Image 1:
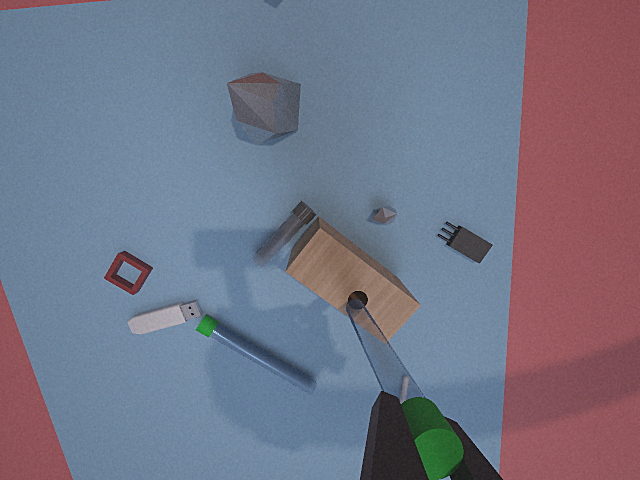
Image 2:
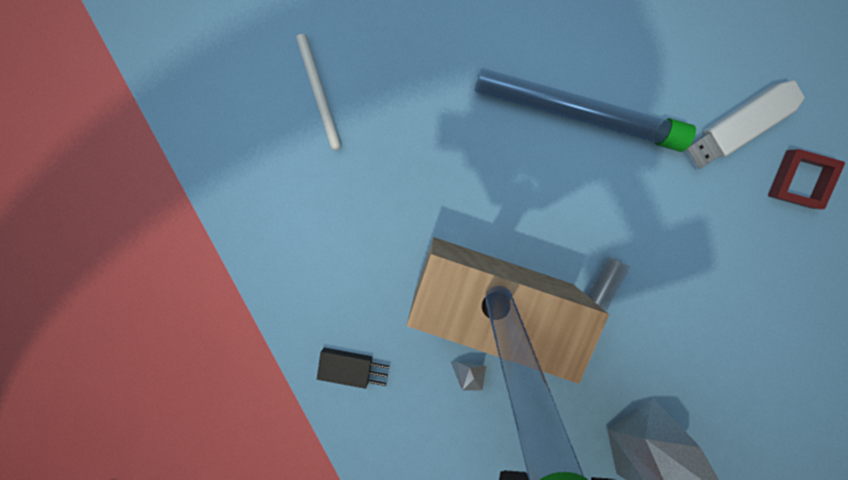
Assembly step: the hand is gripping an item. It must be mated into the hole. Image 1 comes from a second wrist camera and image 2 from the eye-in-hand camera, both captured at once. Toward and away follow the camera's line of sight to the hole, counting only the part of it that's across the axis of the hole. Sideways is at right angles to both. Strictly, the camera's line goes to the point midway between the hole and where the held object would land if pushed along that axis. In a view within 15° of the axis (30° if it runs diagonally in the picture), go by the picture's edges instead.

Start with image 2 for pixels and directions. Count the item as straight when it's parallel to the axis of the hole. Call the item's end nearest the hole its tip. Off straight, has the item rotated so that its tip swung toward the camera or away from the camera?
Toward the camera

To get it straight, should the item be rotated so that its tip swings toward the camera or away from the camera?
Away from the camera

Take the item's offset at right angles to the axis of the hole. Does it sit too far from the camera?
No.

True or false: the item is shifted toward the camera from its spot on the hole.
True

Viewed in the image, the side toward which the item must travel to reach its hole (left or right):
Left

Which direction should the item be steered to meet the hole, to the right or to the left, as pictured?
It should be steered to the left.

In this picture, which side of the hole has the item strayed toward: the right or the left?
It has strayed toward the right.
